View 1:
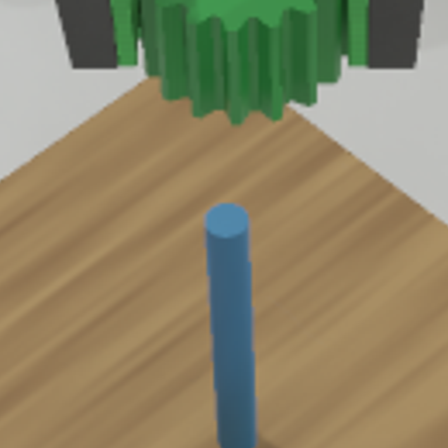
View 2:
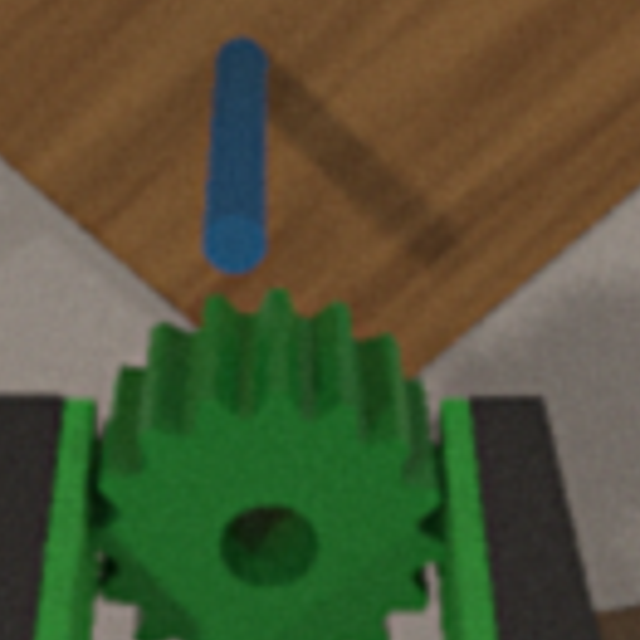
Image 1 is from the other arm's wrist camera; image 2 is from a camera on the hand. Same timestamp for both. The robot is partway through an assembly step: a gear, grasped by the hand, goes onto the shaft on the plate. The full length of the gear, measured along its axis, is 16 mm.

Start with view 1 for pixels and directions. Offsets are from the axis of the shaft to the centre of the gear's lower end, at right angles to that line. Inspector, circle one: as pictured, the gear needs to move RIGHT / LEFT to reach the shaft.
Left
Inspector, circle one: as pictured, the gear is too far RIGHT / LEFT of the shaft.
Right
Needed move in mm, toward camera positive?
-0.9 mm
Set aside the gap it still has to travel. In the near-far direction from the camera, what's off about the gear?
It's too near the camera.
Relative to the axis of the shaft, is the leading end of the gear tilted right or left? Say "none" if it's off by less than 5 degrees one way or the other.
none
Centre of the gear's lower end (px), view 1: (244, 48)
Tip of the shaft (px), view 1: (226, 220)
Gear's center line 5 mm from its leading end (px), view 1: (243, 18)
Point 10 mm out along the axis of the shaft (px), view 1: (224, 169)
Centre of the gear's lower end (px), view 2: (269, 433)
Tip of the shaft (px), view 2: (234, 245)
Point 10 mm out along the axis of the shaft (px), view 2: (232, 293)
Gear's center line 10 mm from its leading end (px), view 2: (269, 502)
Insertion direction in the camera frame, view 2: [-0.10, -0.49, 0.86]
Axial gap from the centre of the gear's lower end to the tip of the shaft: 32.8 mm
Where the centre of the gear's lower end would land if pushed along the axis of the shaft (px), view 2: (270, 252)
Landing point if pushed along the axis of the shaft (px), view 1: (251, 224)
